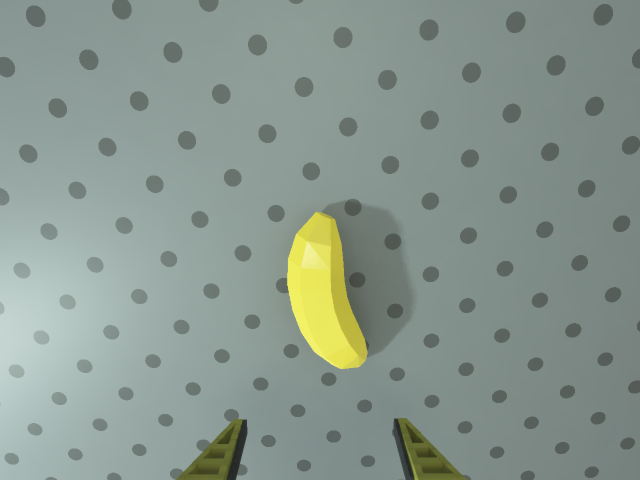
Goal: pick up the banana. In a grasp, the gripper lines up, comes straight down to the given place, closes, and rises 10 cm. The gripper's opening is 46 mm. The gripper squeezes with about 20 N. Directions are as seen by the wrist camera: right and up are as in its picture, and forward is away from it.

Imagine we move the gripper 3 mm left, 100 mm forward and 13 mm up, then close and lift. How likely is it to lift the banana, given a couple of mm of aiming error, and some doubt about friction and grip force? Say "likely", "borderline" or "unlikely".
borderline

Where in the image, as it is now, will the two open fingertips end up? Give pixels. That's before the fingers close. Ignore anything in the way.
[276, 318] and [354, 318]
